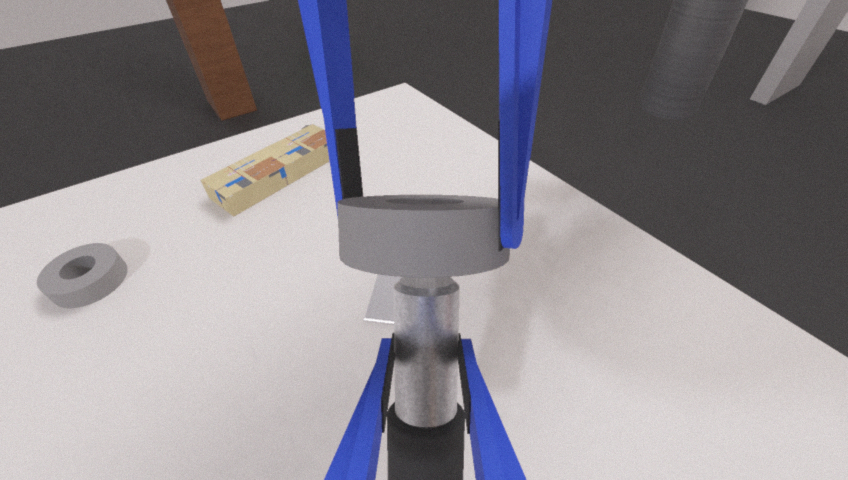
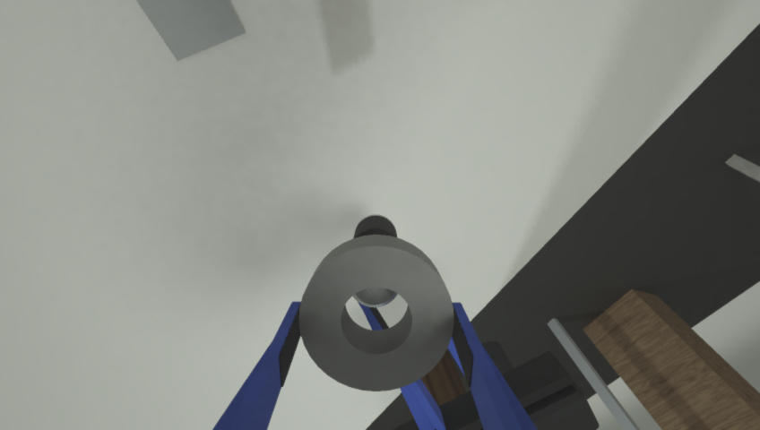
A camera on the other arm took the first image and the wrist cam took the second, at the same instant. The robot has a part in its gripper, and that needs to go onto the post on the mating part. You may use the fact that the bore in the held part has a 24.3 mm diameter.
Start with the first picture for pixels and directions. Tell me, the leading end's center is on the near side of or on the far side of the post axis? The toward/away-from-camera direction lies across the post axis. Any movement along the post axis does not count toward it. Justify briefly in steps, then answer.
The first picture: leading end at x=424, y=254, post at x=426, y=280
The second picture: leading end at x=376, y=301, post at x=374, y=284
Let g be the gap along the axis, d the offset away from the first picture's camera, and s the offset to the right in the first picture
s ≈ -0.8 mm
In the first picture it looks 8.0 mm out along the axis: 0.96 g + 0.28 d = 8.0
In the second picture it looks 6.3 mm out along the axis: 0.35 g - 0.8 d - 0.49 s = 6.3
Solving: g = 9.3 mm, d = -3.3 mm
Answer: near side
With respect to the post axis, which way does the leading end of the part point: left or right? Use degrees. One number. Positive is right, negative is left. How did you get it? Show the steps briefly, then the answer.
Leading end at x=424, y=254
10 mm back along its center line: x=424, y=223
If it were straight, that would be at x=424, y=223
The difference has a component of 0.0 px right
At about 3.21 px/mm, that's 0.0 / 3.21 = 0.0 mm
Its rear end leans asin(0.0 / 10) = 0° that way
Answer: 0
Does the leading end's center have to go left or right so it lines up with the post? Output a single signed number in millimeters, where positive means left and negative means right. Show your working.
Leading end at x=424, y=254, post at x=426, y=280
Gap along the axis ≈ 9.3 mm
Pushed straight on, it lands at x=424, y=283
Its miss has a component of 2.4 px left
Scale that way ≈ 3.08 px/mm
Offset = 2.4 / 3.08 = 0.8 mm
Answer: -0.8
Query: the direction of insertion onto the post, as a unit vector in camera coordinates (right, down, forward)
[0.00, 0.98, 0.19]
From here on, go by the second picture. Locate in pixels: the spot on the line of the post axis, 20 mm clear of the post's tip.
x=373, y=304
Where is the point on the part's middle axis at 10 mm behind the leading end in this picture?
x=376, y=312
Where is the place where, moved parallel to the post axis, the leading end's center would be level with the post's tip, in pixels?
x=376, y=292
